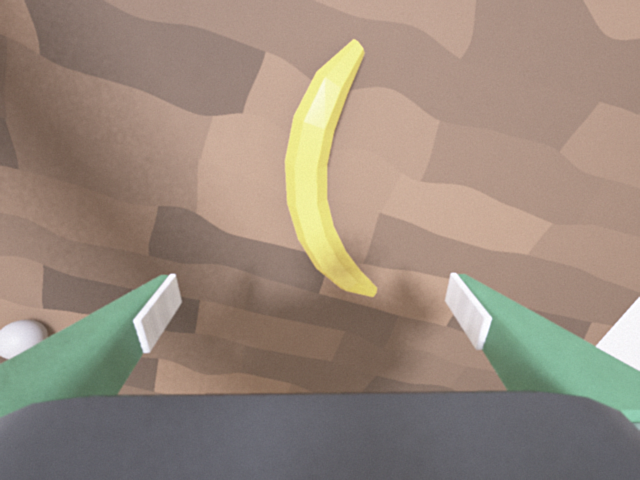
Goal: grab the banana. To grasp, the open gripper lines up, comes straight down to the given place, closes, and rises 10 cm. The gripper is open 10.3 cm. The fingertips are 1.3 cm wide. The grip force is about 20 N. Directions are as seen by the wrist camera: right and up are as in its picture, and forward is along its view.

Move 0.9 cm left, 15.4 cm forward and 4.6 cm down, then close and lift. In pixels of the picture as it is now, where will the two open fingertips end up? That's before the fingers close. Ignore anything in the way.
(249, 312) and (366, 312)

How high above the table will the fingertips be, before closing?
1.0 cm

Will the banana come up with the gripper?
No.

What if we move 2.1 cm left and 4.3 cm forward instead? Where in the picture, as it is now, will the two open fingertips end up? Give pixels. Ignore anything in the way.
(176, 275) and (374, 274)

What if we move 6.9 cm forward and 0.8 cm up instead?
(231, 258) and (400, 257)

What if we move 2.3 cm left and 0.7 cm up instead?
(119, 270) and (389, 269)

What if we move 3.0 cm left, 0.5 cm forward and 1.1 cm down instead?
(109, 314) and (368, 312)

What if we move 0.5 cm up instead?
(179, 276) and (447, 275)

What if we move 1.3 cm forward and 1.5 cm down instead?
(192, 319) and (435, 318)

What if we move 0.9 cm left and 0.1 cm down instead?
(156, 290) and (424, 289)

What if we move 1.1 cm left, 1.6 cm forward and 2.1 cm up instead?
(171, 233) and (407, 233)
